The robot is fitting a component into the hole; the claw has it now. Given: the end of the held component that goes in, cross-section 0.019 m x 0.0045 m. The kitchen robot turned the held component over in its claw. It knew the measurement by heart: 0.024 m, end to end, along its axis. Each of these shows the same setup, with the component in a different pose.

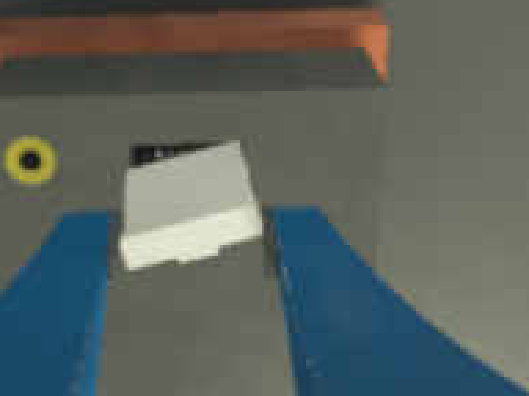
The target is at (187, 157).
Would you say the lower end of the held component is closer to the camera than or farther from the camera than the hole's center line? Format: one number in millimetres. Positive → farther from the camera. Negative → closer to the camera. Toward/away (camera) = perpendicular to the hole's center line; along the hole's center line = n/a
-1.8
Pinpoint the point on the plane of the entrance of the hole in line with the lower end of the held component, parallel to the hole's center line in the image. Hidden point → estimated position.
(185, 147)

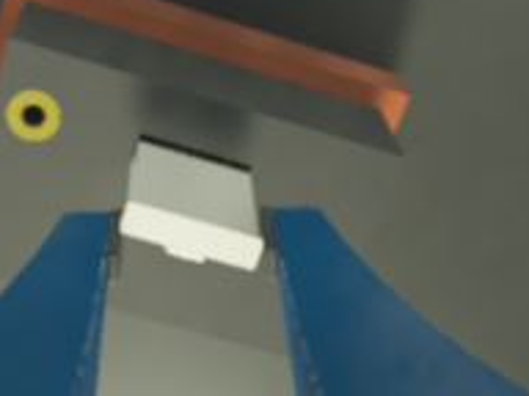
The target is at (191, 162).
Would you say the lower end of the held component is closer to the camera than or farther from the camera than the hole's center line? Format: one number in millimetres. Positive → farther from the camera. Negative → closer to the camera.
0.0
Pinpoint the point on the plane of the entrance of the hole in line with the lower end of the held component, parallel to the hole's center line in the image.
(190, 162)

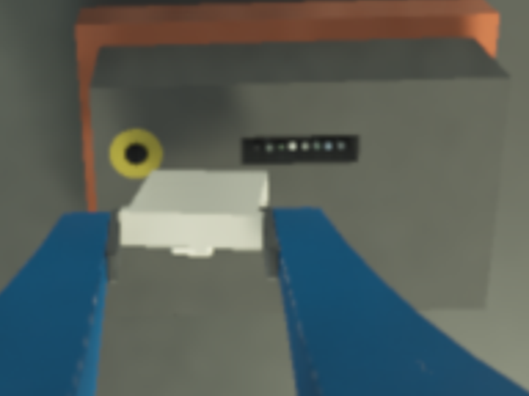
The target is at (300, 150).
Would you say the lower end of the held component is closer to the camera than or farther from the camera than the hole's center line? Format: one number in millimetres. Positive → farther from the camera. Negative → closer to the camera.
+2.0
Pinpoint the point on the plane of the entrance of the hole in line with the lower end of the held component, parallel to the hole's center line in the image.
(209, 176)

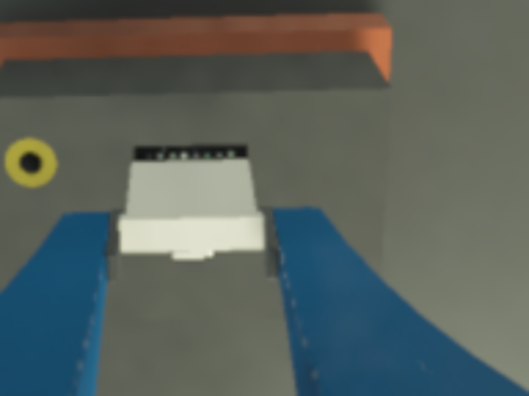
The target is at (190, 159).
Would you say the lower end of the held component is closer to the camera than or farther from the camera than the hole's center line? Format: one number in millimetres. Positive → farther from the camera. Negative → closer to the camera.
-0.1
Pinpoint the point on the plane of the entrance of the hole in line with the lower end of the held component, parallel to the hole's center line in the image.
(189, 158)

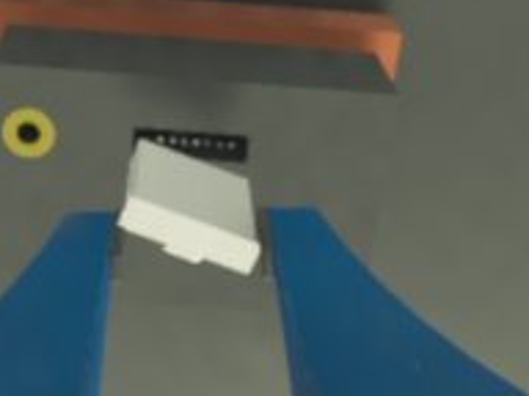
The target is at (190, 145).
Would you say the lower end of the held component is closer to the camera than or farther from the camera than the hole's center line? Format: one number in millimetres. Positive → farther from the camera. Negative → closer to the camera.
+2.2
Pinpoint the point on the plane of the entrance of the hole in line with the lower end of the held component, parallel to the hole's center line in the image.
(188, 157)

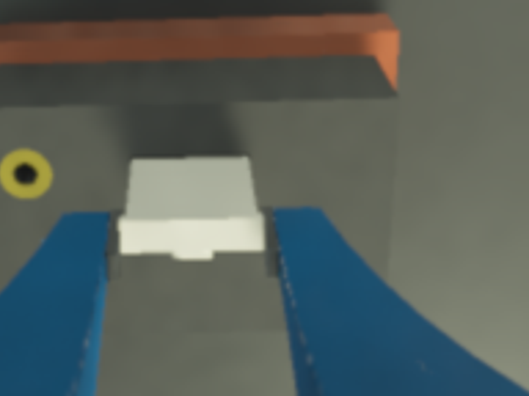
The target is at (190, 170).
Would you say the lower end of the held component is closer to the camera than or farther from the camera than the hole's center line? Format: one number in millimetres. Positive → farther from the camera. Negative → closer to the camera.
0.0
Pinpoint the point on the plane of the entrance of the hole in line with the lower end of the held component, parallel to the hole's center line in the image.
(190, 170)

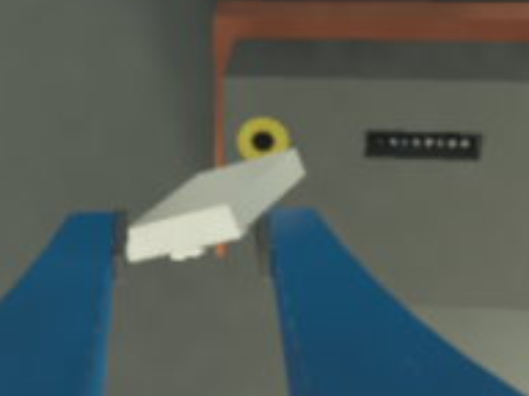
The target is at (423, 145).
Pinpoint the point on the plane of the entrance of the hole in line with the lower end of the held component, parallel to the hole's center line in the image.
(257, 141)

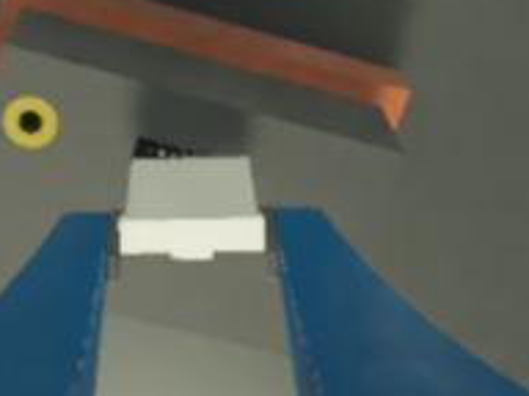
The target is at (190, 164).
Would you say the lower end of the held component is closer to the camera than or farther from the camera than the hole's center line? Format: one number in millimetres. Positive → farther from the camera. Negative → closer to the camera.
+0.2
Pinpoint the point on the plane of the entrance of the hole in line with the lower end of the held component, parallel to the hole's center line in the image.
(190, 166)
